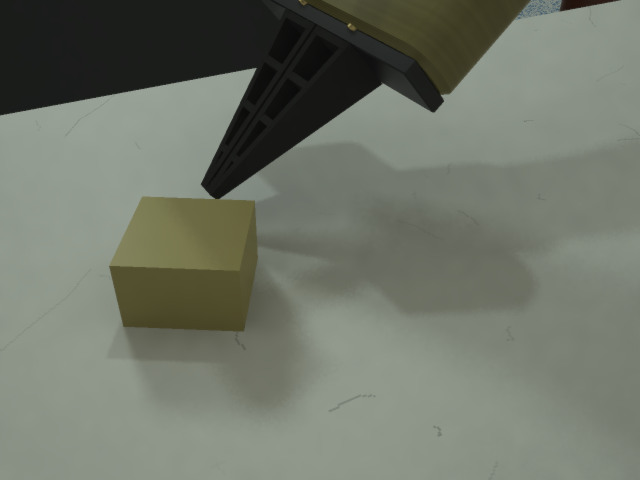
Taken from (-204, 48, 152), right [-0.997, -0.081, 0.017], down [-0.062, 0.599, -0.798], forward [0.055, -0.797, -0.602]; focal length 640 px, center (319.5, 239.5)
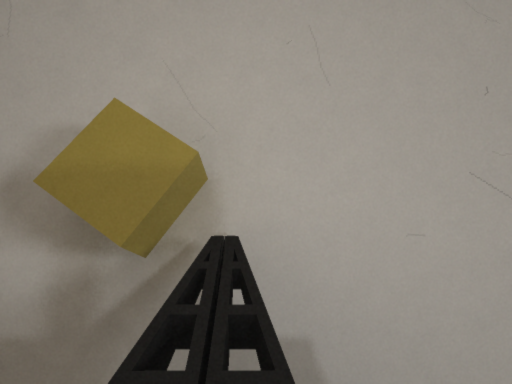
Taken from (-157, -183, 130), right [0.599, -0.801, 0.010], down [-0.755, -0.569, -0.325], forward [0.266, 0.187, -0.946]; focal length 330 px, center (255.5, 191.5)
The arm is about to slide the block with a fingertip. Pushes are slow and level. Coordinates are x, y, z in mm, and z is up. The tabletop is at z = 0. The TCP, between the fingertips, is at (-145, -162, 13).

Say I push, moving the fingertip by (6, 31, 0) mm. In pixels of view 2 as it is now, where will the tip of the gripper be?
(172, 178)

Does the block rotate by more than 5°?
Yes
